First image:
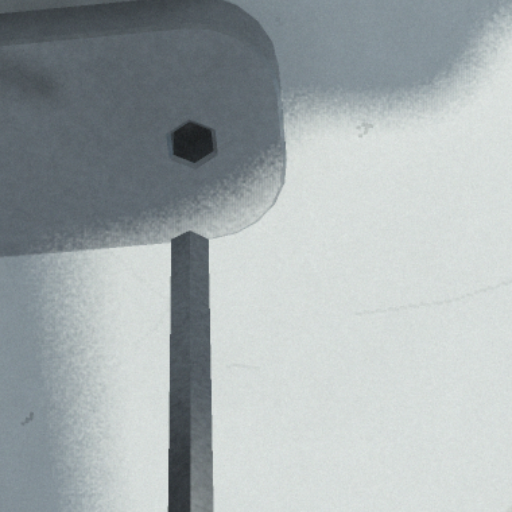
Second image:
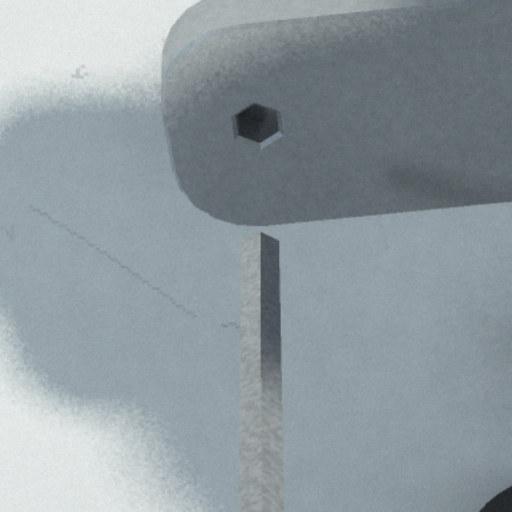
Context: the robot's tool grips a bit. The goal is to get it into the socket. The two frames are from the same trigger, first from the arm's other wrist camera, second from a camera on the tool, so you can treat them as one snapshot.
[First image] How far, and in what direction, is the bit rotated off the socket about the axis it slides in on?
6 degrees clockwise
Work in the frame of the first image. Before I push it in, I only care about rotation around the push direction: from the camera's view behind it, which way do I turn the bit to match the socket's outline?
Counterclockwise
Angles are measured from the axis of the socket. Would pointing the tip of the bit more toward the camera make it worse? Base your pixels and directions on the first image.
Yes
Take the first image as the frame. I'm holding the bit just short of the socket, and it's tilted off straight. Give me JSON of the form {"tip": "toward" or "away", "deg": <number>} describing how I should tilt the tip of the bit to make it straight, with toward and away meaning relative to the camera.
{"tip": "away", "deg": 4}
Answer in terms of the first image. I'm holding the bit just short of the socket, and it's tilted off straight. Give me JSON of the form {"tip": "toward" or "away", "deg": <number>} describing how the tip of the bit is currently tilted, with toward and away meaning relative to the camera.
{"tip": "toward", "deg": 4}
